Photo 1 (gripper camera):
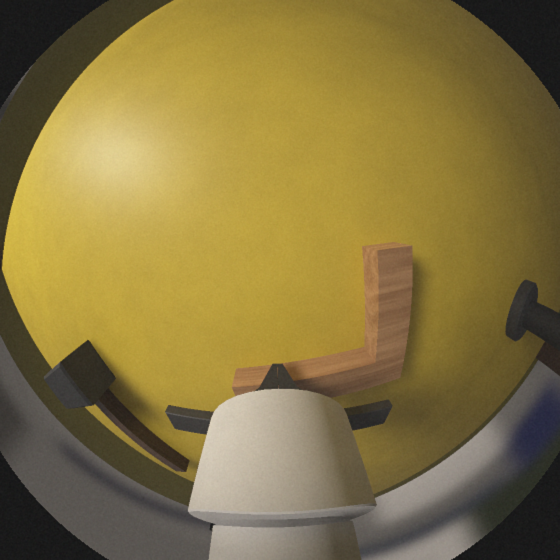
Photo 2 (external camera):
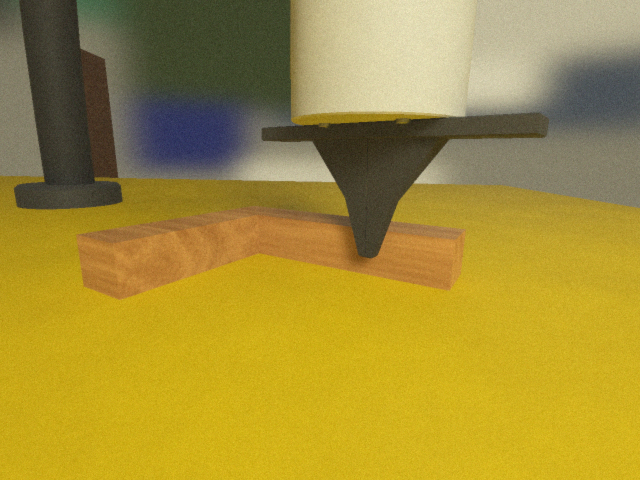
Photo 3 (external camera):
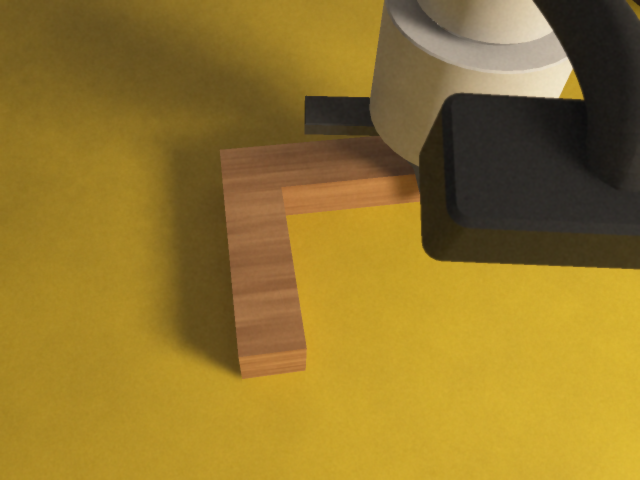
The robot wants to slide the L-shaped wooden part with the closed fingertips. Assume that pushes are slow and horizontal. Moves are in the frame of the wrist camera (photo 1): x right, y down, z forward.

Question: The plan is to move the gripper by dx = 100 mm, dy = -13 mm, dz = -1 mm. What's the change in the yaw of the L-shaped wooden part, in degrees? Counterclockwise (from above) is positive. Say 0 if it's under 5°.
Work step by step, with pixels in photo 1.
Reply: The push goes from (277, 365) to (409, 338).
In photo 1, it goes mostly right.
The center of mass is at (346, 352).
The push's line passes through the center of mass.
Pushing right, through the center of mass, slides it with almost no turn.
Answer: 0

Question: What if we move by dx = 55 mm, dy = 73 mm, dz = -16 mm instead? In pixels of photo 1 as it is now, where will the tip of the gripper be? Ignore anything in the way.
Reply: (349, 449)

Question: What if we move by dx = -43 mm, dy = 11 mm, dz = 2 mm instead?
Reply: (217, 375)

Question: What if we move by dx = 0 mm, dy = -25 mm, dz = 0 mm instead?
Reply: (277, 330)
